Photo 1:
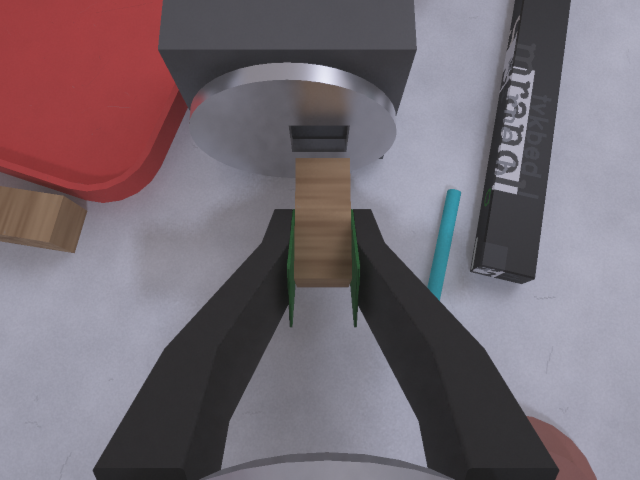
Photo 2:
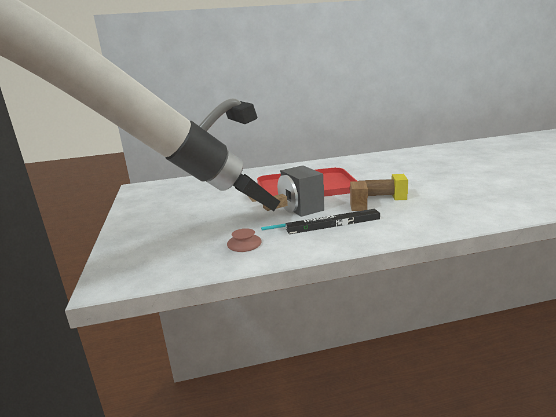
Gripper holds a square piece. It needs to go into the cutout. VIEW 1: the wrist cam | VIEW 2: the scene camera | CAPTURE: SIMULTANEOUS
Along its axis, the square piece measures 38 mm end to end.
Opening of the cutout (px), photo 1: (319, 139)
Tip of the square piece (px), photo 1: (322, 168)
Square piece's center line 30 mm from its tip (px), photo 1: (322, 256)
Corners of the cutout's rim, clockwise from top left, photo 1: (288, 125), (349, 125), (346, 152), (292, 152)
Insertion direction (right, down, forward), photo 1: [0.00, -0.97, 0.25]
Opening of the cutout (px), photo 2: (288, 195)
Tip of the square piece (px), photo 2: (285, 199)
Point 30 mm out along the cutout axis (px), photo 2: (272, 199)
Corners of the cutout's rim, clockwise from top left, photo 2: (285, 188), (290, 191), (291, 202), (286, 199)
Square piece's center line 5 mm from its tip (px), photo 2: (282, 200)
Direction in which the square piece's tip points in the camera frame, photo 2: [0.89, -0.23, 0.40]
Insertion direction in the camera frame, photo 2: [0.89, -0.23, 0.40]
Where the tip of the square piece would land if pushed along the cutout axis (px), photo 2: (289, 198)
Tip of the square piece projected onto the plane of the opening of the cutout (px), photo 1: (322, 147)
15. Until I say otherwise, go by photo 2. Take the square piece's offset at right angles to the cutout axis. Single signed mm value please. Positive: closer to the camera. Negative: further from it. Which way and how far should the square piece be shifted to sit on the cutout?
1.1
